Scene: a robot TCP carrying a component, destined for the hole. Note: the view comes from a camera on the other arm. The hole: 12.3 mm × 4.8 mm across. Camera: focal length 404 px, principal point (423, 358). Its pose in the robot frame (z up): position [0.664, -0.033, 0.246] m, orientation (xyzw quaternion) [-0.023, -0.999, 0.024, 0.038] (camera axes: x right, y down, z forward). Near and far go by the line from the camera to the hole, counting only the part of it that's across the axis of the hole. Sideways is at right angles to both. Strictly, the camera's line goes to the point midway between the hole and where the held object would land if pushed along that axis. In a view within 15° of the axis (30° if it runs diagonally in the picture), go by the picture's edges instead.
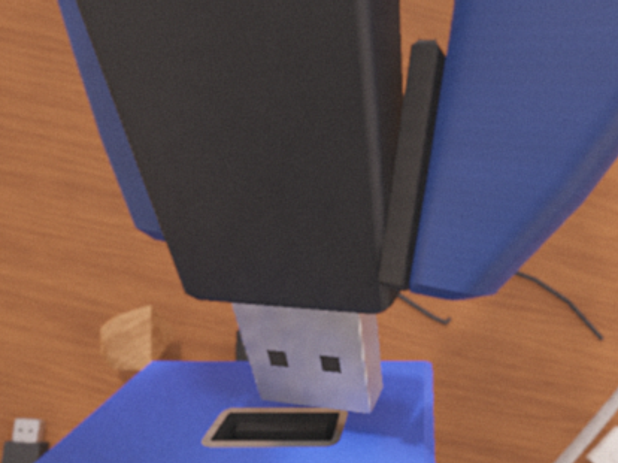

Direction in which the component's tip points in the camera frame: [0.02, 0.83, 0.55]
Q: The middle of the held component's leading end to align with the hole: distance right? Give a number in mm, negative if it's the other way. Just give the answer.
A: -5.0
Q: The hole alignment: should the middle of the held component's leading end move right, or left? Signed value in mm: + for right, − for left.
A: -5.0
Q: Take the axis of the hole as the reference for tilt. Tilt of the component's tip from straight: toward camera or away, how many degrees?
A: Away, 3°
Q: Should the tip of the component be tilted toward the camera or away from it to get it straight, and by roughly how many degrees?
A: Toward the camera, 3°
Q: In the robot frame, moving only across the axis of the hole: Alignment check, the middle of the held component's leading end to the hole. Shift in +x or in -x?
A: +x
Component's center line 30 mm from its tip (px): (251, 29)
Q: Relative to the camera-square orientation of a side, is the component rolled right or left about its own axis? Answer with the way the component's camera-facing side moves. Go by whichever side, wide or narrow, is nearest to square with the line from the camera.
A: Left
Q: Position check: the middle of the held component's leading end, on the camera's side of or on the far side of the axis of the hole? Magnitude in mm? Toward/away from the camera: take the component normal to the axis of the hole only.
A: Far side, 0.2 mm
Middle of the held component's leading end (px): (323, 394)
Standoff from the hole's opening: 2.7 mm
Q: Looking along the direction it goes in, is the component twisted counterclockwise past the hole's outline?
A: No.
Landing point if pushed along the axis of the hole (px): (326, 414)
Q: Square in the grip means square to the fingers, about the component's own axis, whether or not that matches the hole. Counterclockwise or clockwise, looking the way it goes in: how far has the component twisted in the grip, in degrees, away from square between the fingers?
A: counterclockwise, 13 degrees
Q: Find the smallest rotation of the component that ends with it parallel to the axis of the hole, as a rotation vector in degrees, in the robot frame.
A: [4, -1, -1]
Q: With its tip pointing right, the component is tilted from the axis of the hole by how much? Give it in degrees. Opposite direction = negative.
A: 2
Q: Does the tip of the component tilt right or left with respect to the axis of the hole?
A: Right
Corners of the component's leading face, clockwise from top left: (281, 376), (383, 387), (370, 415), (260, 401)
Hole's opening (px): (278, 426)
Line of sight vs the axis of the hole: 53 deg
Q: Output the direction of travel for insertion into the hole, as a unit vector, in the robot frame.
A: [0.00, 0.84, -0.54]
